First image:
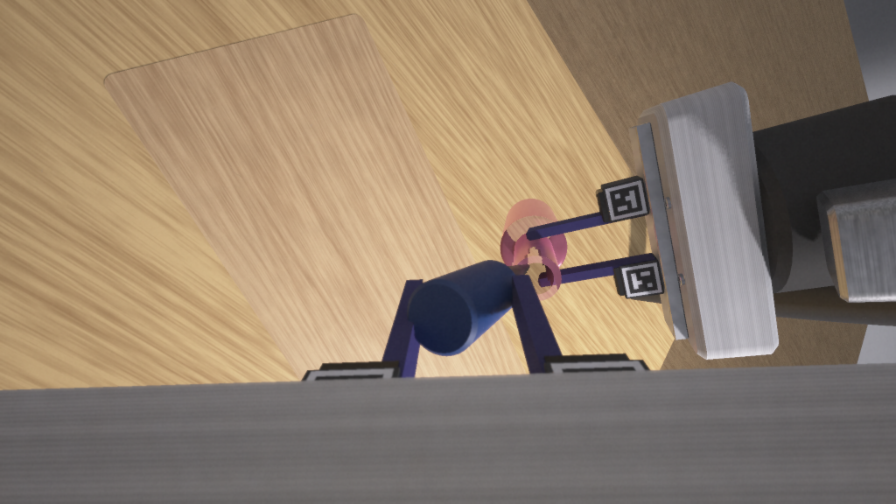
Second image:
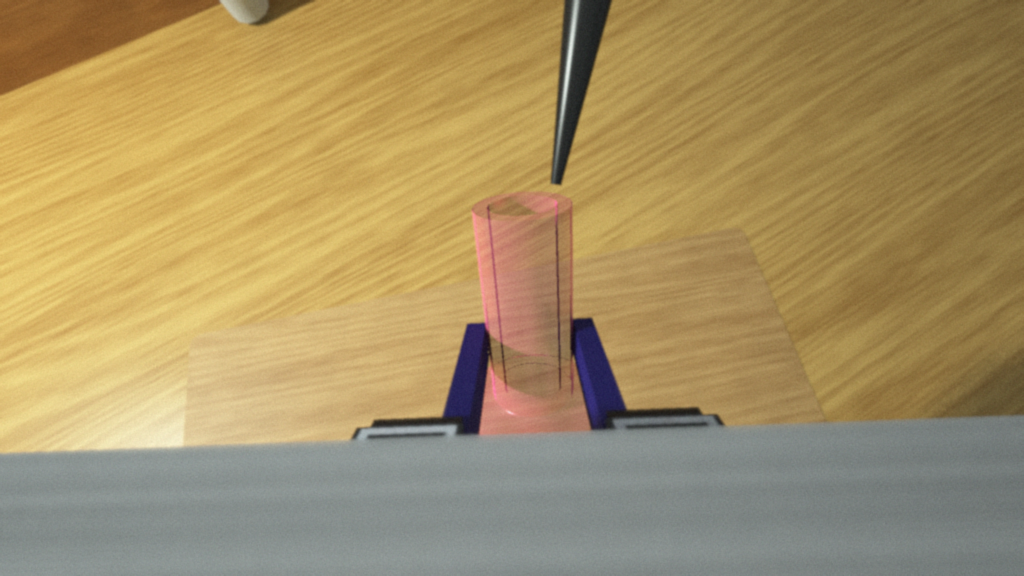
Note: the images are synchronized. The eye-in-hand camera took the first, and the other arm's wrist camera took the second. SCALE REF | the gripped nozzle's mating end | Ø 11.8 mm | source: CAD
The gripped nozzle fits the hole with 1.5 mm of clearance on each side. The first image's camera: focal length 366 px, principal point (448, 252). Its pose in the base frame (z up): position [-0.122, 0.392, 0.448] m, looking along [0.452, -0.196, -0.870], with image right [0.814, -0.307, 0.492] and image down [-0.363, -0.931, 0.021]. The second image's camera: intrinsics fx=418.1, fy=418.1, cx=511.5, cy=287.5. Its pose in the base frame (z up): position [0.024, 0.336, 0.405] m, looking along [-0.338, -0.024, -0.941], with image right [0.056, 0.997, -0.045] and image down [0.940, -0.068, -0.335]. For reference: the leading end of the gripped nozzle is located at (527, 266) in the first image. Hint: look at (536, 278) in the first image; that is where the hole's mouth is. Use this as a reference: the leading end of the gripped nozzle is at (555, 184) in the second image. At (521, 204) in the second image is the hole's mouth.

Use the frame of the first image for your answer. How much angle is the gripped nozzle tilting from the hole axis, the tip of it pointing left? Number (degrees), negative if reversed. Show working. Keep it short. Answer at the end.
Tip at (527, 266)
50 mm back along its center line: (491, 287)
If it were straight, that would be at (529, 316)
The difference has a component of 35.4 px left
At about 3.33 px/mm, that's 35.4 / 3.33 = 10.6 mm
Its tail end leans asin(10.6 / 50) = 12° that way, so its tip points right
Answer: -12
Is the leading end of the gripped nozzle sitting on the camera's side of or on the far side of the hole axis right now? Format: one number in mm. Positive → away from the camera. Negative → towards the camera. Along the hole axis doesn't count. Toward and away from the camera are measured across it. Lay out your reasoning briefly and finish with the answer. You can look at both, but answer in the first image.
The first image: tip at (527, 266), hole at (536, 278)
The second image: tip at (555, 184), hole at (521, 204)
Let g be the gap along the axis, d the offset away from the first image's camera, and s the offset to the right in the first image
s ≈ -3.6 mm
In the first image it looks -5.6 mm out along the axis: 0.33 g + 0.94 d + 0.03 s = -5.6
In the second image it looks 3.7 mm out along the axis: 0.96 g + 0.05 d - 0.28 s = 3.7
Solving: g = 3.2 mm, d = -7.0 mm
Answer: -7.0
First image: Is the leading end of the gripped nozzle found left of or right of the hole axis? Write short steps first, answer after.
Tip at (527, 266), hole at (536, 278)
Gap along the axis ≈ 3.2 mm
Pushed straight in, it lands at (526, 264)
Its miss has a component of 8.4 px left
Scale that way ≈ 2.33 px/mm
Offset = 8.4 / 2.33 = 3.6 mm
Answer: left
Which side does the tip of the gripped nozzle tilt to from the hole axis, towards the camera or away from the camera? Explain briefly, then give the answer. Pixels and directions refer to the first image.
Tip at (527, 266)
50 mm back along its center line: (491, 287)
If it were straight, that would be at (529, 316)
The difference has a component of 27.8 px towards the camera
At about 3.07 px/mm, that's 27.8 / 3.07 = 9.1 mm
Its tail end leans asin(9.1 / 50) = 10° that way, so its tip points away from the camera
Answer: away
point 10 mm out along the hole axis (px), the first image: (537, 286)
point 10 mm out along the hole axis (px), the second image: (518, 156)
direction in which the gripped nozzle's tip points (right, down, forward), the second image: [-0.15, 0.95, 0.29]
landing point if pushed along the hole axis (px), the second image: (556, 199)
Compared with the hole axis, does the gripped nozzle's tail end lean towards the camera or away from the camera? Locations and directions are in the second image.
away
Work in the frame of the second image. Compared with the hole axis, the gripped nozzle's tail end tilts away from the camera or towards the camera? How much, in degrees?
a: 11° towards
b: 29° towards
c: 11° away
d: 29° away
c
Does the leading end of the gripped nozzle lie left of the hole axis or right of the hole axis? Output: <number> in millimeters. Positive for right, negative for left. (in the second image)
7.3
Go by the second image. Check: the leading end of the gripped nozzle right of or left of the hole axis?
right
